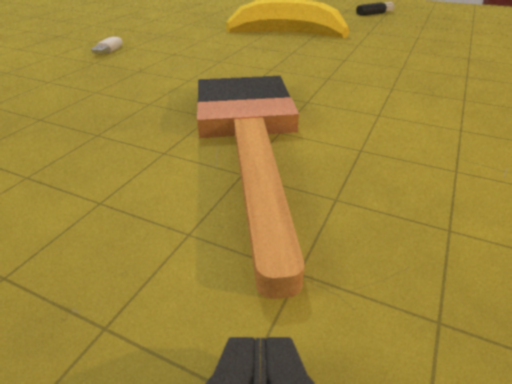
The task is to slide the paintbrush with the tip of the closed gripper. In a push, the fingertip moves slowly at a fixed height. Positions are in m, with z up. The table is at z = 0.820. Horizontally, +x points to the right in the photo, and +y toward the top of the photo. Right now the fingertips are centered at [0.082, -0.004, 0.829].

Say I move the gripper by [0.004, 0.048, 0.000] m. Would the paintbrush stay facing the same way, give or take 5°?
Yes
